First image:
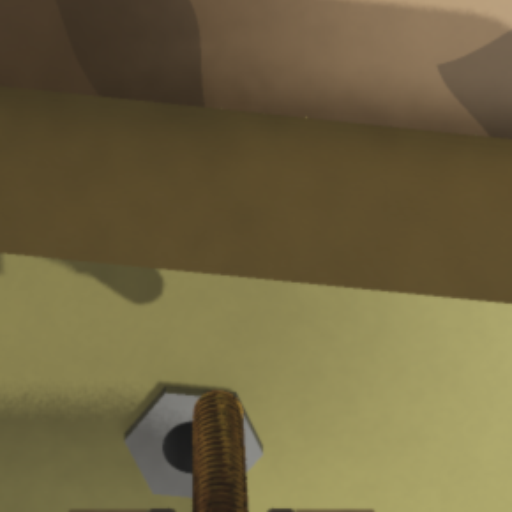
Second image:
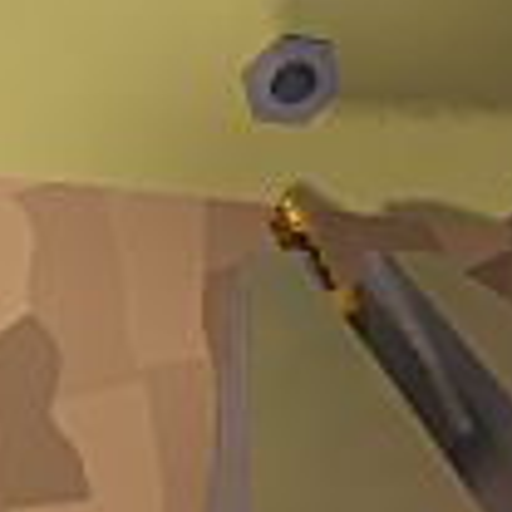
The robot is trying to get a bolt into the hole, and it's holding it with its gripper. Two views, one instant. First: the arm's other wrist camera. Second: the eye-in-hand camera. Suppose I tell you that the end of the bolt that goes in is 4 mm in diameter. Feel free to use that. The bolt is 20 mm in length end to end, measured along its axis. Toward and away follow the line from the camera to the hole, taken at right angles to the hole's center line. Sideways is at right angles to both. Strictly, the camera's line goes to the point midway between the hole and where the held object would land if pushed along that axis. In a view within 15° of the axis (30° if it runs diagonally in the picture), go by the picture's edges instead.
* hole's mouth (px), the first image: [193, 447]
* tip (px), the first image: [217, 410]
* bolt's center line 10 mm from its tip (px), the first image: [220, 498]
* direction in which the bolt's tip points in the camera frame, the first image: [0.00, -0.32, 0.95]
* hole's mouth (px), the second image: [294, 83]
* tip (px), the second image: [284, 213]
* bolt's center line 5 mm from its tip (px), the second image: [297, 241]
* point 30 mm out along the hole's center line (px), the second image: [391, 250]
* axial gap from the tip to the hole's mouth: 9.4 mm
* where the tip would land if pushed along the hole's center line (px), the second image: [259, 164]
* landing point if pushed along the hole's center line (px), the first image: [216, 342]
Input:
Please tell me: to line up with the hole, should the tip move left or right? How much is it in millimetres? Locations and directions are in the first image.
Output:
left, 2.0 mm
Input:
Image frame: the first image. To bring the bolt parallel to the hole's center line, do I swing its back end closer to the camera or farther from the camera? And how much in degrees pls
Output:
0.0 degrees
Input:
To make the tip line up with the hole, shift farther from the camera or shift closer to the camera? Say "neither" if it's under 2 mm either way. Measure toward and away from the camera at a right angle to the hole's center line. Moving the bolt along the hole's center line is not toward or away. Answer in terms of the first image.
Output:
farther
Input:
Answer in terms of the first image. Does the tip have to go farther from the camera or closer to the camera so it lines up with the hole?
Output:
farther
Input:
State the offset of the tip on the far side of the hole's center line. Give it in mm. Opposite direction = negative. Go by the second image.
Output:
7.6
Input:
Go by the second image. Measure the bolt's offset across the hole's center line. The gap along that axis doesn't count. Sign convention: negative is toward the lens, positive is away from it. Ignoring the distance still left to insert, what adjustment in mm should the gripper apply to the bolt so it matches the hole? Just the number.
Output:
-7.6
